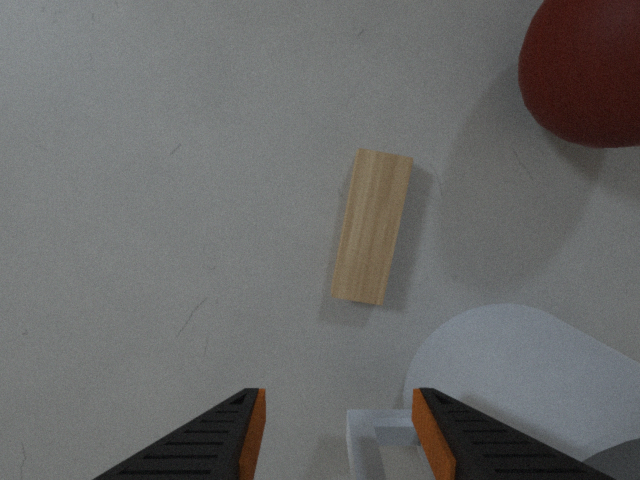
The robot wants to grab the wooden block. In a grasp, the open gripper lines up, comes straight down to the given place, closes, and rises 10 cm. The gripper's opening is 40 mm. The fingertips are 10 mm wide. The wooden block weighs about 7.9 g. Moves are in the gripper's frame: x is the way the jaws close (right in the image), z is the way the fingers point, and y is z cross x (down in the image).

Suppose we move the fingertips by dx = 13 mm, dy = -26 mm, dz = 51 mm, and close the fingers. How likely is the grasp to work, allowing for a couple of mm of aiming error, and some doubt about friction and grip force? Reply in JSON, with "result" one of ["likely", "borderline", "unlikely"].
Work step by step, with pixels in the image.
Open fingertips: (313, 267) and (411, 268)
Their height above the table: 6 mm
Way in: clear.
The fingers overlap it by 5 mm from their tips.
Width at the pads: 22 mm
Once gripped, the pads press on it about 10° from head-on.
Weight: about 7.9 g
Center of mass: (369, 227), 17 mm horizontally from the middle of where it's gripped
The pads can hold that.
Answer: {"result": "likely"}

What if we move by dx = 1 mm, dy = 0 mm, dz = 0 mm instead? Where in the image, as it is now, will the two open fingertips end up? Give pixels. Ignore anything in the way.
(268, 403) and (414, 403)

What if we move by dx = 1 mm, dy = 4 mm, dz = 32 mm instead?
(282, 360) and (390, 360)

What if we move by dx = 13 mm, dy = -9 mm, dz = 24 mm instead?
(314, 334) and (431, 335)
